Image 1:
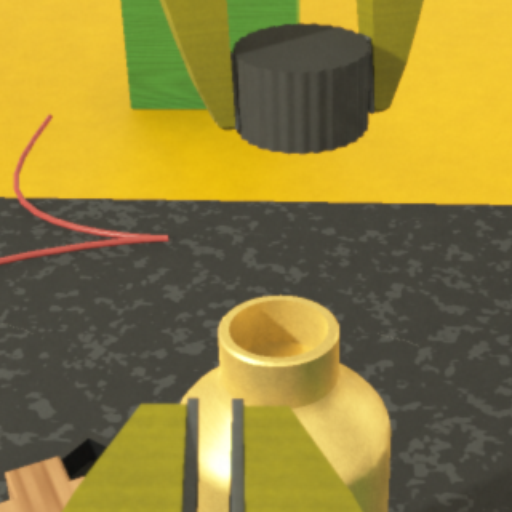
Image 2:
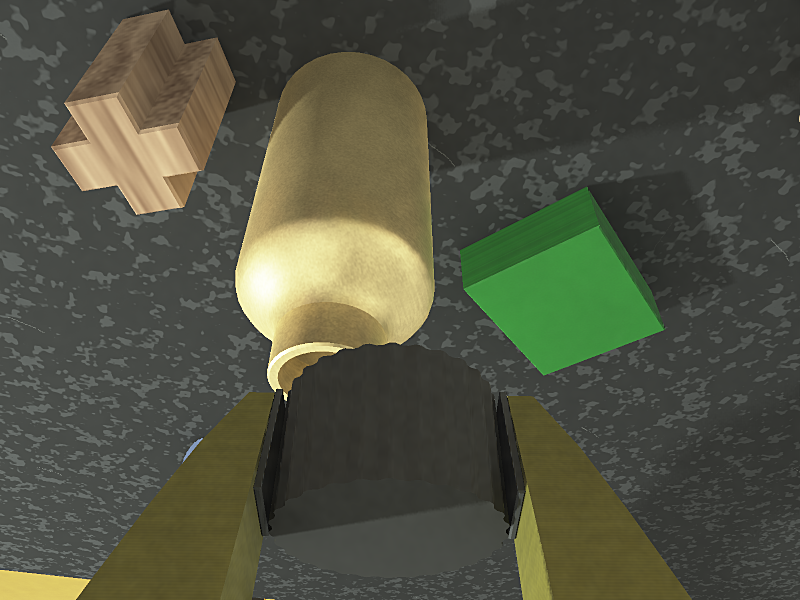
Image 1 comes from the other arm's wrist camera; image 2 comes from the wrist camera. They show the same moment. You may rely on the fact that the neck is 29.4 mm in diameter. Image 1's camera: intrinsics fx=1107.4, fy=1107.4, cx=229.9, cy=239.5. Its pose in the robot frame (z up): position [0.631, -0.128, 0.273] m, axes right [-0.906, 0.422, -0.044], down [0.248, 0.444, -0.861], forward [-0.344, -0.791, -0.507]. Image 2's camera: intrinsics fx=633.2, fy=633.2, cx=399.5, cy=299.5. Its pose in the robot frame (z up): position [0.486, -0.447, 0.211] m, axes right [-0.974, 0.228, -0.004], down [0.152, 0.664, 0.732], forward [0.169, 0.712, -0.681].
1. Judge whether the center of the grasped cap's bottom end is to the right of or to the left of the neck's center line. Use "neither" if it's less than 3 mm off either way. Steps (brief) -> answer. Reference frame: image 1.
Leading end at (301, 125), neck at (278, 327)
Gap along the axis ≈ 33.8 mm
Pushed straight on, it lands at (303, 237)
Its miss has a component of 26.4 px right
Scale that way ≈ 3.88 px/mm
Offset = 26.4 / 3.88 = 6.8 mm
Answer: right

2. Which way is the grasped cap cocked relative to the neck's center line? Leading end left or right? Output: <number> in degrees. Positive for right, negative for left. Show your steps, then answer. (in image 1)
Leading end at (301, 125)
20 mm back along its center line: (301, 52)
If it were straight, that would be at (301, 52)
The difference has a component of 0.0 px left
At about 4.01 px/mm, that's 0.0 / 4.01 = 0.0 mm
Its tail end leans asin(0.0 / 20) = 0° that way
Answer: 0

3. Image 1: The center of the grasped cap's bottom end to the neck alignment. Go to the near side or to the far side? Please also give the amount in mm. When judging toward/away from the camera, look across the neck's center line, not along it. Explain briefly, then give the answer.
Image 1: leading end at (301, 125), neck at (278, 327)
Image 2: leading end at (391, 407), neck at (326, 381)
Let g be the gap along the axis, d the offset away from image 1's camera, and s the offset to the right in image 1
s ≈ 6.8 mm
In image 1 it looks 52.2 mm out along the axis: 0.82 g + 0.57 d - 0.01 s = 52.2
In image 2 it looks 3.4 mm out along the axis: 0.82 g - 0.57 d + 0.06 s = 3.4
Solving: g = 33.7 mm, d = 43.2 mm
Answer: 43.2 mm to the near side

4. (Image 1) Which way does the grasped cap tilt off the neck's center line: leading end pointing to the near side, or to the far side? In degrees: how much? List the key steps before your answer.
If it were straight, the grasped cap would be seen about 65° from end-on
It's seen about 65° from end-on
Its tail end leans 65 - 65 = 0°
Answer: 0 degrees
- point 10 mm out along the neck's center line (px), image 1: (277, 293)
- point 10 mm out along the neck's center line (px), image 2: (322, 415)
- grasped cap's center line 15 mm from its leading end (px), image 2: (389, 492)
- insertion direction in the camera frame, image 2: [0.00, -0.73, 0.68]
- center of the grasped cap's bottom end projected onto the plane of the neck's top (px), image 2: (393, 266)
